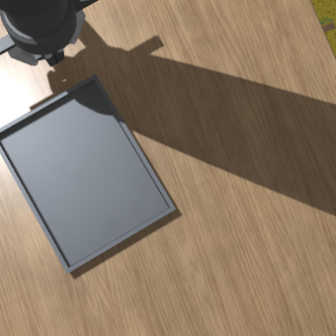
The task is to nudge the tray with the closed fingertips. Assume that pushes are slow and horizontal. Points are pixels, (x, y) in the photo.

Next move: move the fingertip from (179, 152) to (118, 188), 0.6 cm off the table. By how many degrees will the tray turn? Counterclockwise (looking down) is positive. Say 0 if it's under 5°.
-16
